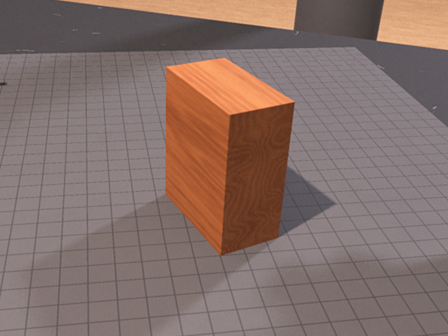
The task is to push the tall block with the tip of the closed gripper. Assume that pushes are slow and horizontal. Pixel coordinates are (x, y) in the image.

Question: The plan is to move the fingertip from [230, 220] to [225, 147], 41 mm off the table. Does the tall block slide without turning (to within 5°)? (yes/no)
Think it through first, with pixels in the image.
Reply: In the image, it goes mostly up.
The center of mass is at [222, 153]. Projected to the push's height, it's at [223, 134].
The push's line passes through the center of mass.
Pushing up, through the center of mass, slides it with almost no turn.
Answer: yes
